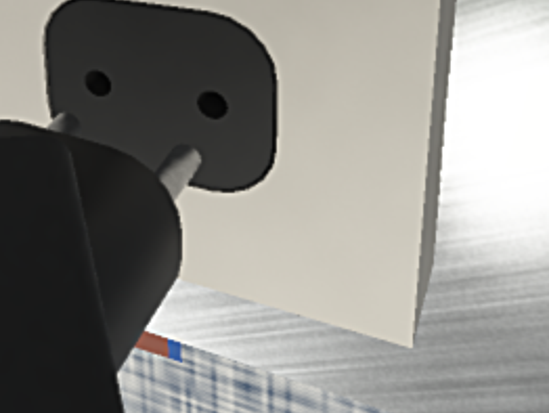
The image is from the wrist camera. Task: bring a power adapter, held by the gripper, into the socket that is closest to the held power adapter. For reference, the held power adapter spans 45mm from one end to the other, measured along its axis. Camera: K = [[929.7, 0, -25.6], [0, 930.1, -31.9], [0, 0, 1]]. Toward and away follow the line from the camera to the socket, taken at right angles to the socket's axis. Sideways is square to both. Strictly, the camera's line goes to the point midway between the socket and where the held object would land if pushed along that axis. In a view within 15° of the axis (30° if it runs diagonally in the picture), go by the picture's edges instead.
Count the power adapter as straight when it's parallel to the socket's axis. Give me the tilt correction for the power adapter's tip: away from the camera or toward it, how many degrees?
Away from the camera, 3°
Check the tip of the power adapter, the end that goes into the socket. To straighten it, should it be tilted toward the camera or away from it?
Away from it
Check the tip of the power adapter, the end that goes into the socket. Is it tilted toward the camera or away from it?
Toward the camera
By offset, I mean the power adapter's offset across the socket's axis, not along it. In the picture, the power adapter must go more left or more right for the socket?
More left
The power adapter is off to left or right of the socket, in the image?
Right
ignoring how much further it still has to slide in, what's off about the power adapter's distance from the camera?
it's too far
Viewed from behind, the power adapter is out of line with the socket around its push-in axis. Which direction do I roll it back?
Counterclockwise
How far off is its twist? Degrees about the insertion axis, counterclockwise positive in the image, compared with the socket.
-2
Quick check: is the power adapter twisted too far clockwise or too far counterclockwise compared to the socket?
clockwise
